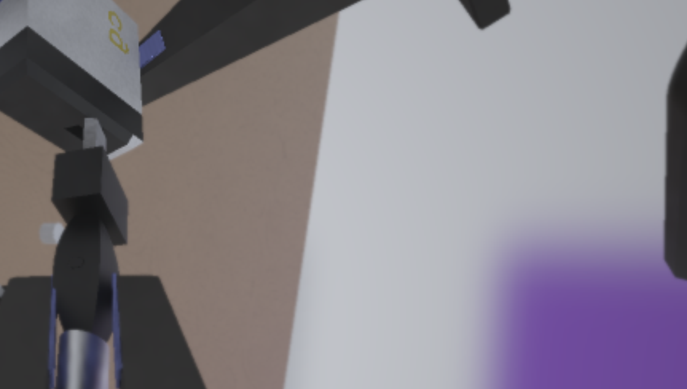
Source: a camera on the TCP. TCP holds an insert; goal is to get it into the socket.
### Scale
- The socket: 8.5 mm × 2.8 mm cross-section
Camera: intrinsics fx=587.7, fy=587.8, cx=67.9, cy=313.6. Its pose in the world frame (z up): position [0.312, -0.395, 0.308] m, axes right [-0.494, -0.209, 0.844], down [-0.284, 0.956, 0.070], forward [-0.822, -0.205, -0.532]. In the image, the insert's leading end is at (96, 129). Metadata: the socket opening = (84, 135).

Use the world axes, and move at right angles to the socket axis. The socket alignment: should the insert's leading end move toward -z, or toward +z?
-z

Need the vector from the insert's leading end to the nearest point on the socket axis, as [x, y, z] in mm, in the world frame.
[-1.0, 0.8, -3.1]

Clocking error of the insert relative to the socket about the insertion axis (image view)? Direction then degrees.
CW 24 deg

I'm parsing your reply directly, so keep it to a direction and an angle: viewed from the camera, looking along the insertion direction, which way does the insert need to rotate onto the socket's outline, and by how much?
counterclockwise 24°

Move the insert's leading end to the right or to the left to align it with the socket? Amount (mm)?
2.4 mm left

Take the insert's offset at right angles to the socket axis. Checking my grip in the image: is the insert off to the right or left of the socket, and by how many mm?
Right, 2.4 mm

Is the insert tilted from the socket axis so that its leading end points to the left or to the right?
Right

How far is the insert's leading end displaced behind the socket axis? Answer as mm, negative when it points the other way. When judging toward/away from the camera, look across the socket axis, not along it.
-2.4

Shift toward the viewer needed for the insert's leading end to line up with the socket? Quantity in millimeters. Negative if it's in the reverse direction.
-2.4

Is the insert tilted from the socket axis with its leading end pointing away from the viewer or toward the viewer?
Away

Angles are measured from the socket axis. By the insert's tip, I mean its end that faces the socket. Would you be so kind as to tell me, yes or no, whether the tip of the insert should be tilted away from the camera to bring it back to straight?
No

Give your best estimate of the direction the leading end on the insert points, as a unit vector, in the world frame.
[-0.09, -0.97, -0.22]

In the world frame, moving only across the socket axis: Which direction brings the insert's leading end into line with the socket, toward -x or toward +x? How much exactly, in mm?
1.0 mm -x
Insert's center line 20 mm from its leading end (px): (91, 219)
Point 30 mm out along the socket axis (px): (85, 277)
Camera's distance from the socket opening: 12.0 cm
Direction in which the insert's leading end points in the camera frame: [0.06, -0.92, 0.39]
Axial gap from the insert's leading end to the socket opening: 0.5 mm
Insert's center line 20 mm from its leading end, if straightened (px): (98, 222)
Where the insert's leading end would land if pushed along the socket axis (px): (96, 127)
